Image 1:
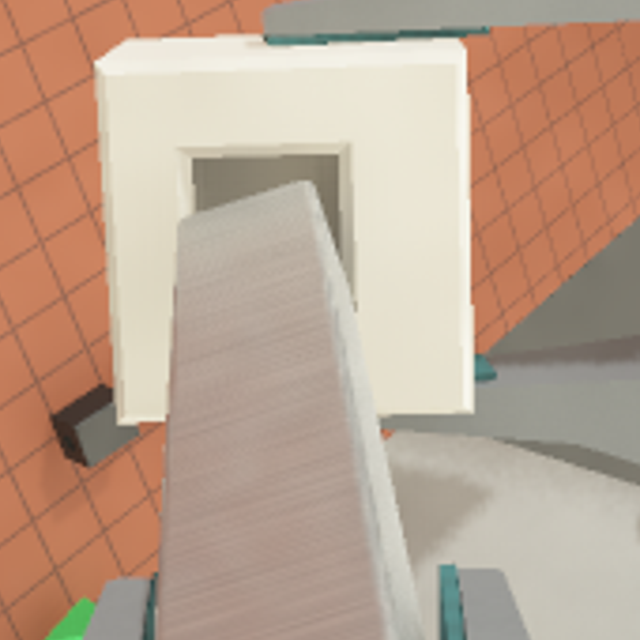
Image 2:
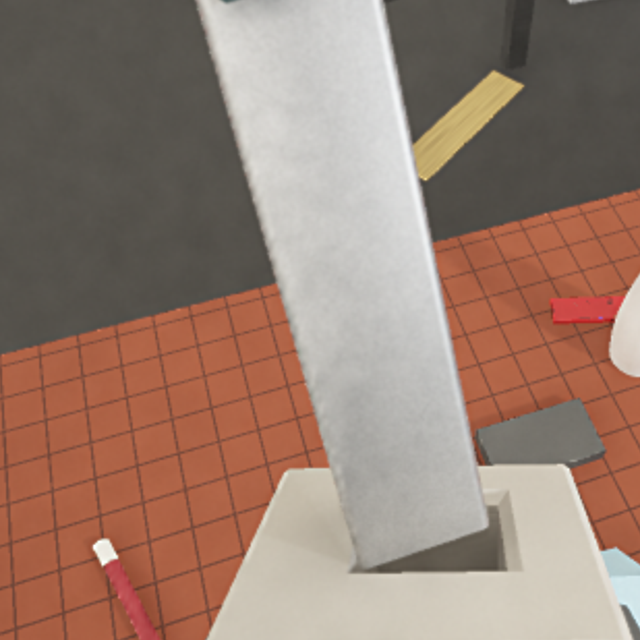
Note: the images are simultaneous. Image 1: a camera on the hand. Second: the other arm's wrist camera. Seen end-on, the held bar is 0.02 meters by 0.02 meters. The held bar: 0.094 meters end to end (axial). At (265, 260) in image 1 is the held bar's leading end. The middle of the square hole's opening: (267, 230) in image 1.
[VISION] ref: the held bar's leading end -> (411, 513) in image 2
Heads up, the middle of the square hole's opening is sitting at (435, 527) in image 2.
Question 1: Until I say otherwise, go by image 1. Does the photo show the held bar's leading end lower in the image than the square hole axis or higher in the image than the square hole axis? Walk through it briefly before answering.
Leading end at (265, 260), square hole at (267, 230)
Gap along the axis ≈ 2.2 mm
Pushed straight in, it lands at (265, 256)
Its miss has a component of 26.0 px down in the image
Scale that way ≈ 6.81 px/mm
Offset = 26.0 / 6.81 = 3.8 mm
Answer: Lower

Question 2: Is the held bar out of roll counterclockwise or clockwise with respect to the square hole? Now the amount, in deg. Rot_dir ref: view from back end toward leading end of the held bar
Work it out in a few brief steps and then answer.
Across its leading end, its midline runs from (197, 281) to (332, 239)
Matched to the square hole, that would run from (194, 264) to (335, 256)
So it's rolled about 16° counterclockwise
Answer: 16 degrees counterclockwise

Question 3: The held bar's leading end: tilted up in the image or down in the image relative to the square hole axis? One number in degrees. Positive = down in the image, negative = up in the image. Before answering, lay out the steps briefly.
Leading end at (265, 260)
50 mm back along its center line: (283, 462)
If it were straight, that would be at (241, 388)
The difference has a component of 77.0 px down in the image
At about 9.03 px/mm, that's 77.0 / 9.03 = 8.5 mm
Its back end leans asin(8.5 / 50) = 10° that way, so its leading end points up in the image
Answer: -10

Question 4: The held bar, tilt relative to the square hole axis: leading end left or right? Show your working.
Leading end at (265, 260)
50 mm back along its center line: (283, 462)
If it were straight, that would be at (241, 388)
The difference has a component of 40.4 px right
At about 9.49 px/mm, that's 40.4 / 9.49 = 4.3 mm
Its back end leans asin(4.3 / 50) = 5° that way, so its leading end points left
Answer: Left
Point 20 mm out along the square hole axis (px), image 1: (259, 268)
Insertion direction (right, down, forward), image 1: [0.01, -0.16, 0.99]
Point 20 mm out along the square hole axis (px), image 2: (433, 407)
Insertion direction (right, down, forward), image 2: [0.02, 0.96, 0.29]
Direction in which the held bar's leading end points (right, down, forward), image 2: [0.19, 0.91, 0.36]
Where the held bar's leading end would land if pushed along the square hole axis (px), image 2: (411, 526)
